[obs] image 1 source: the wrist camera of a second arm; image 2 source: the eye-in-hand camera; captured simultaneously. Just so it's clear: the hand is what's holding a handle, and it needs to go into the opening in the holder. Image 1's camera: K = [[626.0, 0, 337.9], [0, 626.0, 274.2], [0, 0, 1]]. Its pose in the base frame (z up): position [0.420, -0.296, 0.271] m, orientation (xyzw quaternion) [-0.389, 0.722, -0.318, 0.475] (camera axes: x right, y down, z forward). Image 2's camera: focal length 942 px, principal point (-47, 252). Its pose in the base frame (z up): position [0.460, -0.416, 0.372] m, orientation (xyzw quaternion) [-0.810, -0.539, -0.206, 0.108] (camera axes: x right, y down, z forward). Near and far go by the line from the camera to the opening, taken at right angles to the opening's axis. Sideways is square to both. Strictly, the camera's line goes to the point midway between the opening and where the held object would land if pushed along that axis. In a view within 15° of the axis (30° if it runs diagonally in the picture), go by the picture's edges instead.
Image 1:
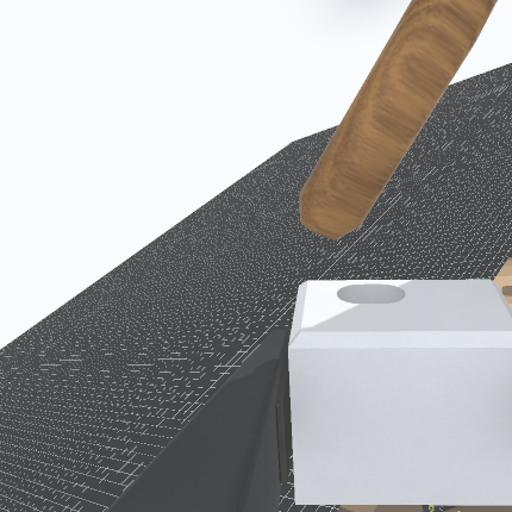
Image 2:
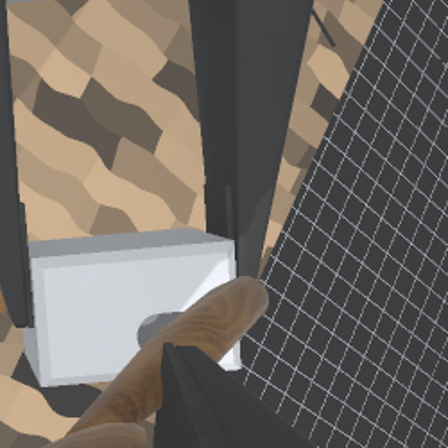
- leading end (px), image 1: (318, 229)
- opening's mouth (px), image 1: (371, 293)
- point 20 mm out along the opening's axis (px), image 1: (372, 193)
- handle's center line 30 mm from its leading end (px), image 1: (413, 71)
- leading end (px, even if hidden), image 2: (240, 298)
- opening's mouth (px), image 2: (169, 335)
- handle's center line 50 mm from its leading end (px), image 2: (157, 375)
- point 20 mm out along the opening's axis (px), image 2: (197, 356)
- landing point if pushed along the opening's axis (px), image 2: (214, 286)
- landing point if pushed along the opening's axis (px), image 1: (320, 314)

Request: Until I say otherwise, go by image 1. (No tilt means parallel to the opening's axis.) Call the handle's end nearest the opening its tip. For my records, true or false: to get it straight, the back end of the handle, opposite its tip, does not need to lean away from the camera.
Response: True

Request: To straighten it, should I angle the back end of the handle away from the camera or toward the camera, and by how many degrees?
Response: Toward the camera, 3 degrees

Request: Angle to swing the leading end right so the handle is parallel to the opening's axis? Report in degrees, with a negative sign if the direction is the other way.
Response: 31

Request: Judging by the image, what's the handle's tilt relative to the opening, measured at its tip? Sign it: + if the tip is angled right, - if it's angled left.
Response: -31°

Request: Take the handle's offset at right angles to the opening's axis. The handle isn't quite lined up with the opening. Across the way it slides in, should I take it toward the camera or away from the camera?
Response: away

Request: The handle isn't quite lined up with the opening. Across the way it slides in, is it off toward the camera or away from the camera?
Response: toward

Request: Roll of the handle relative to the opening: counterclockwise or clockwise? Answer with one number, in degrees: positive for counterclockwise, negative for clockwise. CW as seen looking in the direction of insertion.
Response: 26

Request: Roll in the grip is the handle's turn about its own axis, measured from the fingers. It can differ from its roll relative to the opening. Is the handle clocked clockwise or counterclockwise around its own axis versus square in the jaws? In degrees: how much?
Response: counterclockwise, 33 degrees

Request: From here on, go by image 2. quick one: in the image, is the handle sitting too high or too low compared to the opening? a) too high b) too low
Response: a
